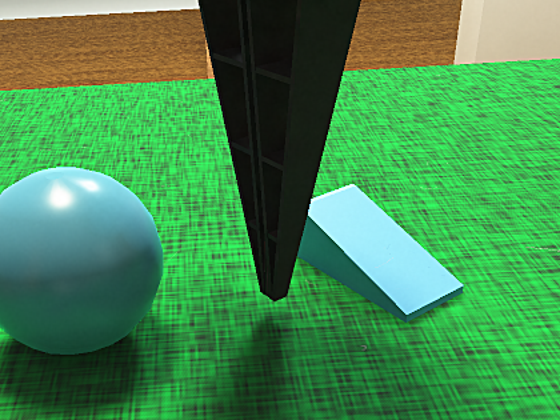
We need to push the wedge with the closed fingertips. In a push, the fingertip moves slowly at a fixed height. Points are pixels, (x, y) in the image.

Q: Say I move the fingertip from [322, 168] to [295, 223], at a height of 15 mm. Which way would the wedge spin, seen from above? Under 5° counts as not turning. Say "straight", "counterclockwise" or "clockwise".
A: counterclockwise
